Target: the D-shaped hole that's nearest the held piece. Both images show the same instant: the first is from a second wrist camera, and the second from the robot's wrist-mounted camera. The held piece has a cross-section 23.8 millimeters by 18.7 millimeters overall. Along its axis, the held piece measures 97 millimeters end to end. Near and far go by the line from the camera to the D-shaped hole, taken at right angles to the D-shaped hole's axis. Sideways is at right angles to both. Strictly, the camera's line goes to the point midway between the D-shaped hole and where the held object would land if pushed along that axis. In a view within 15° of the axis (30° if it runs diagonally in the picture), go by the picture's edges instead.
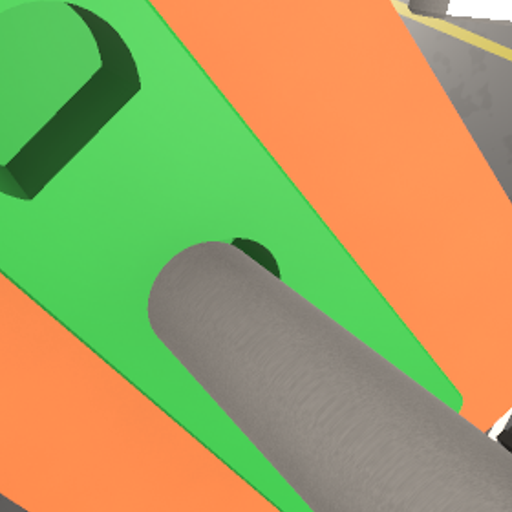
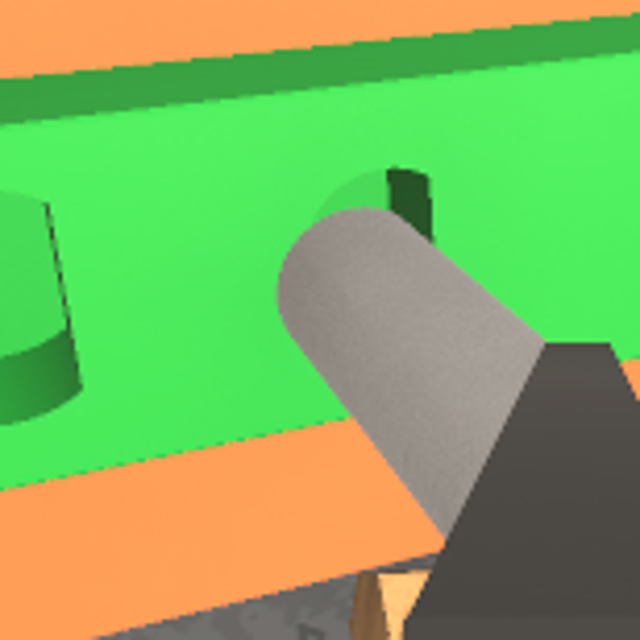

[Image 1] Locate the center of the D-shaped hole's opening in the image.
(227, 293)
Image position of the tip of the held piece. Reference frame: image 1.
(200, 295)
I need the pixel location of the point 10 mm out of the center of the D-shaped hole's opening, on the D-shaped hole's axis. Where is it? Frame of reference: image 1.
(249, 314)
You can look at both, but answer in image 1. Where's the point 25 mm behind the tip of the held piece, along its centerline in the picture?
(263, 353)
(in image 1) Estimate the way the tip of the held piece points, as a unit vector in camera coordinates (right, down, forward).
[-0.36, -0.43, 0.83]
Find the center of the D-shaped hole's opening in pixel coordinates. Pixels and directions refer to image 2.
(387, 247)
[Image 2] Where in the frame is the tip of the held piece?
(355, 284)
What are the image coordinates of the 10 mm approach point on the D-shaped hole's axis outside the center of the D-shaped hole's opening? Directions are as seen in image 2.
(408, 271)
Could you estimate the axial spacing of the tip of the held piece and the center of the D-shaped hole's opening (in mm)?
1.7 mm
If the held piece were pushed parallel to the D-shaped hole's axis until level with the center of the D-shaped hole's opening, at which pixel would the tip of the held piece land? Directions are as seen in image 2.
(352, 280)
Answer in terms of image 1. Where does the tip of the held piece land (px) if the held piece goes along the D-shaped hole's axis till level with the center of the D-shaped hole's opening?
(197, 291)
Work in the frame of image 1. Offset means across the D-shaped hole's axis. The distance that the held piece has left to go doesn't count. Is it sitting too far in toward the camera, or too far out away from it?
Too far in toward the camera
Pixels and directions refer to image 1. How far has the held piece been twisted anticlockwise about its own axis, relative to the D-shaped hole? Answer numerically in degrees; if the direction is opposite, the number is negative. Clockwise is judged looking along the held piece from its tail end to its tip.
0.0
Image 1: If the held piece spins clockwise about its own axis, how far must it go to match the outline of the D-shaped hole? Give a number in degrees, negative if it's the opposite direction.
0.0
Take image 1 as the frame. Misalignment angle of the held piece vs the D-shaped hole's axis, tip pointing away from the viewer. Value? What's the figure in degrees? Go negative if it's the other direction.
-2.3
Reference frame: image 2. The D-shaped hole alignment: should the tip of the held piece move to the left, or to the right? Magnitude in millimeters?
Right, 5.5 mm
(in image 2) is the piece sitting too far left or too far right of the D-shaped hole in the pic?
too far left
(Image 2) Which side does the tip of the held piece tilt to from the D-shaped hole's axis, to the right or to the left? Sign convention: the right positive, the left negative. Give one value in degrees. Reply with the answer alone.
-2.3
